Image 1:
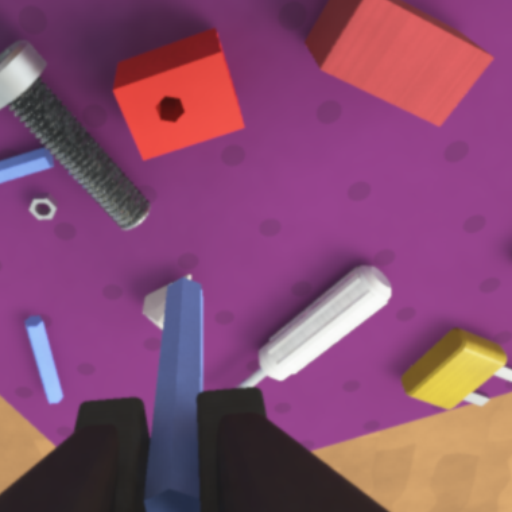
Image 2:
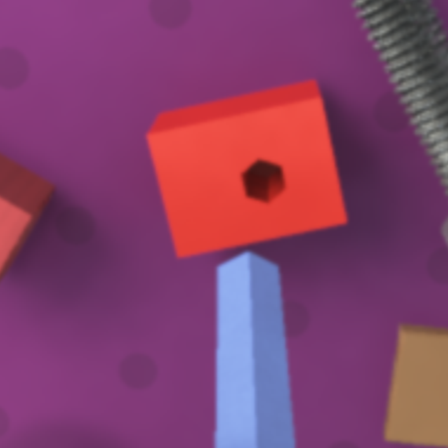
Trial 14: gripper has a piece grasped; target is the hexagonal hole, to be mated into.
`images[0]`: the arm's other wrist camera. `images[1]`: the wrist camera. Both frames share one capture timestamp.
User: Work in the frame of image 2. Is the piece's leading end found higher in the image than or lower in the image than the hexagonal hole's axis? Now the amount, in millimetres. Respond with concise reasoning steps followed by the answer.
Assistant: Tip at (248, 281), hexagonal hole at (263, 181)
Gap along the axis ≈ 82.1 mm
Pushed straight in, it lands at (255, 146)
Its miss has a component of 34.7 px toward the top of the picture
Scale that way ≈ 4.75 px/mm
Offset = 34.7 / 4.75 = 7.3 mm
So: Higher, 7.3 mm
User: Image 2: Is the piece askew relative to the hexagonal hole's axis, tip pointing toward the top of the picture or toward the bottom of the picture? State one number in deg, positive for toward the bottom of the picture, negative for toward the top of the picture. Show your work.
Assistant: Tip at (248, 281)
30 mm back along its center line: (254, 434)
If it were straight, that would be at (243, 384)
The difference has a component of 52.3 px toward the bottom of the picture
At about 9.26 px/mm, that's 52.3 / 9.26 = 5.6 mm
Its rear end leans asin(5.6 / 30) = 11° that way, so its tip points toward the top of the picture
So: -11
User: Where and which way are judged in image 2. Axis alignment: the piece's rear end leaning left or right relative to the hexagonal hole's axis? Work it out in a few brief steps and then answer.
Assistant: Tip at (248, 281)
30 mm back along its center line: (254, 434)
If it were straight, that would be at (243, 384)
The difference has a component of 10.7 px right
At about 10.12 px/mm, that's 10.7 / 10.12 = 1.1 mm
Its rear end leans asin(1.1 / 30) = 2° that way, so its tip points left
So: Right
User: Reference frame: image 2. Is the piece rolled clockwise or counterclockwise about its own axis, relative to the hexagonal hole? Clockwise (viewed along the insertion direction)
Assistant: Clockwise
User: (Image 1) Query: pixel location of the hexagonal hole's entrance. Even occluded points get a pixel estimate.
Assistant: (170, 109)
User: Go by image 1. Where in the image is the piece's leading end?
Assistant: (185, 293)
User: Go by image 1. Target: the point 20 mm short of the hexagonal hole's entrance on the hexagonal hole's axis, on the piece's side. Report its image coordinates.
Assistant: (170, 137)
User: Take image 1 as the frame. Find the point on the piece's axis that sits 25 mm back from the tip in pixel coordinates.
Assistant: (181, 365)
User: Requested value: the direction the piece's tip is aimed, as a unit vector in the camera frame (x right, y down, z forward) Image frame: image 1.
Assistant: [0.04, -0.44, 0.90]
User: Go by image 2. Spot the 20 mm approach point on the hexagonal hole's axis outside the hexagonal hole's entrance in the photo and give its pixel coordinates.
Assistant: (263, 207)
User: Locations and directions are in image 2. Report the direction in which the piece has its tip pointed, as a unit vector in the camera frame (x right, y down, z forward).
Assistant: [-0.03, -0.43, 0.90]
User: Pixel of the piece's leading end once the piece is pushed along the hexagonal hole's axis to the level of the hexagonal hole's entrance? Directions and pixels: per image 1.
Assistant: (178, 129)
